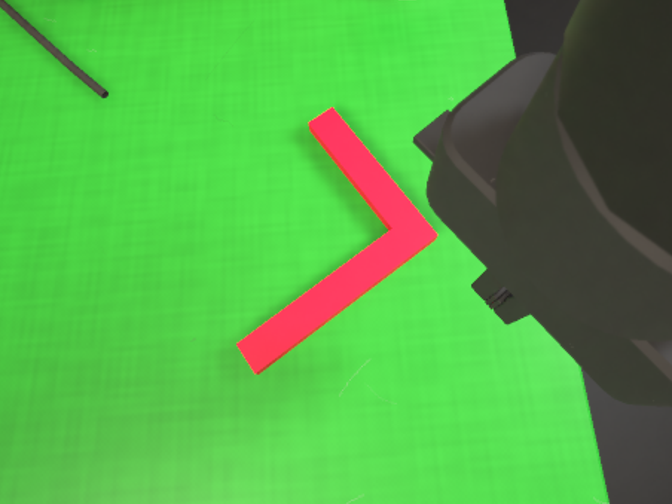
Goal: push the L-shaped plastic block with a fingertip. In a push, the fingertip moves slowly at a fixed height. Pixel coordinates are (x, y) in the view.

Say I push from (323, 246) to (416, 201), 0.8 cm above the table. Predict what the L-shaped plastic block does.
It slides along with almost no turn.

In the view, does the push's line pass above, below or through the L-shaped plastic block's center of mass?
Through it

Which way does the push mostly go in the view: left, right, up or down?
right
